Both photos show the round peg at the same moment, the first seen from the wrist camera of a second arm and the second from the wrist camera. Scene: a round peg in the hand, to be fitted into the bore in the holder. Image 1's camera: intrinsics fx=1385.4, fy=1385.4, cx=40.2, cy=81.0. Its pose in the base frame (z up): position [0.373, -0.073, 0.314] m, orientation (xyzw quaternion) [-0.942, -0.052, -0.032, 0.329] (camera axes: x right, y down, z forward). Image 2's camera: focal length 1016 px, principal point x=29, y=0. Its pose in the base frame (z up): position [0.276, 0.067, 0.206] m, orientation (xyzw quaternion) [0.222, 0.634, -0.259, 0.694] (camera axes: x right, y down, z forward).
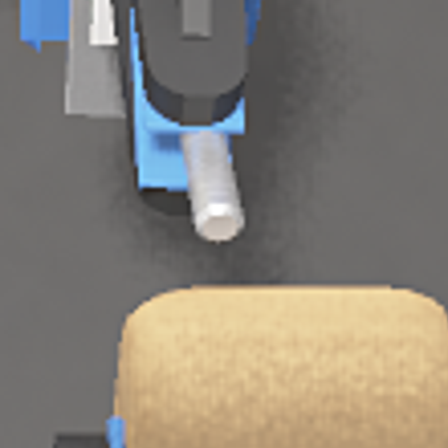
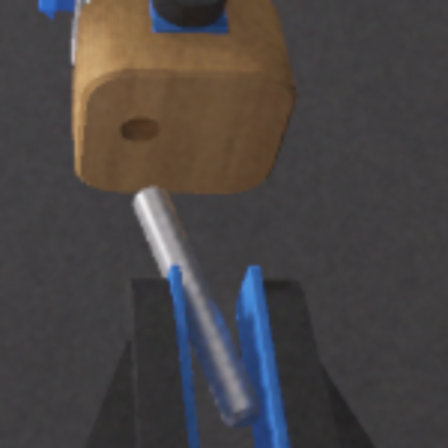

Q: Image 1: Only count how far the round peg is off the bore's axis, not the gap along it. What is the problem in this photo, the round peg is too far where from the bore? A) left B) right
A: A
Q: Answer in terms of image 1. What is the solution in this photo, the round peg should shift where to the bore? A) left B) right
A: B
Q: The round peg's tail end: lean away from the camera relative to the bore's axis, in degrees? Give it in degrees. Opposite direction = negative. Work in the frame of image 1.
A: 16
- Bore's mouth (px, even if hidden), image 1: x=258, y=337
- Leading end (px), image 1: x=220, y=227
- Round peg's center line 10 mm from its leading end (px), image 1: x=208, y=168
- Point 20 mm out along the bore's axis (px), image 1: x=235, y=164
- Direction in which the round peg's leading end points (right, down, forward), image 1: [0.01, 0.51, -0.86]
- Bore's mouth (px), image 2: x=140, y=130
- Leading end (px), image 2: x=148, y=194
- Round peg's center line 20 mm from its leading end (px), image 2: x=207, y=332
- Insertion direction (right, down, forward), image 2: [0.01, -0.71, 0.70]
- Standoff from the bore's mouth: 12.2 mm
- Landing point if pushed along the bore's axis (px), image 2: x=141, y=120
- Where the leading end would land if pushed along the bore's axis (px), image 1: x=233, y=337
